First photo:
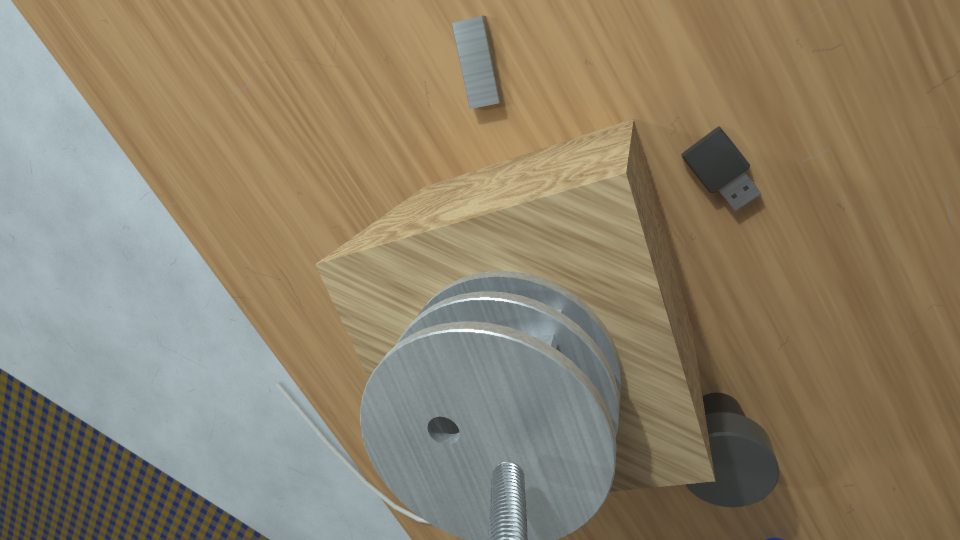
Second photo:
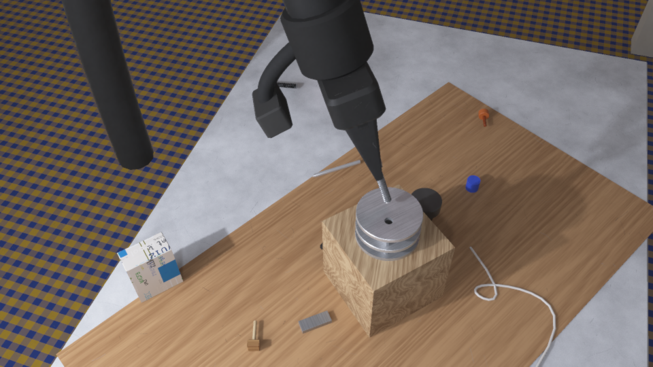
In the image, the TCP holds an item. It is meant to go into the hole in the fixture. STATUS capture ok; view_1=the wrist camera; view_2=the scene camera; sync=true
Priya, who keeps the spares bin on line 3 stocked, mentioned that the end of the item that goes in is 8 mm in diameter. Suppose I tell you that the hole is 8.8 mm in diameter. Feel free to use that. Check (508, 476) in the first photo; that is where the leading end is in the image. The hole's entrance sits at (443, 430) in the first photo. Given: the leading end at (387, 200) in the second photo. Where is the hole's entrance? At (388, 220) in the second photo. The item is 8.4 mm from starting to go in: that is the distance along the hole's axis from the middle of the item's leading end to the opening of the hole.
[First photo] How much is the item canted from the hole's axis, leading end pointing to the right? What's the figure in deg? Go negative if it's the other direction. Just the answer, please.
-6
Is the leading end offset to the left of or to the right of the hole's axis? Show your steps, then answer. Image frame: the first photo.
Leading end at (508, 476), hole at (443, 430)
Gap along the axis ≈ 8.4 mm
Pushed straight in, it lands at (515, 453)
Its miss has a component of 74.9 px to the right
Scale that way ≈ 3.94 px/mm
Offset = 74.9 / 3.94 = 19.0 mm
So: right
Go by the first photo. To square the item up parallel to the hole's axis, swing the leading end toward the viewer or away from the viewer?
toward
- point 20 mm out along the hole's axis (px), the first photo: (415, 485)
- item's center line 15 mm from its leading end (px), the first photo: (507, 510)
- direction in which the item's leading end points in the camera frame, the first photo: [0.04, -0.12, 0.99]
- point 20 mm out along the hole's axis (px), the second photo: (390, 208)
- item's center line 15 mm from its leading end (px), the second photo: (384, 189)
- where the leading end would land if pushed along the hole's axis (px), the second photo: (387, 205)
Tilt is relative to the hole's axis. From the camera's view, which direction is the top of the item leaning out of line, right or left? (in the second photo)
Left
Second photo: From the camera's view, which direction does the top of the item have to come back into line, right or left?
Right
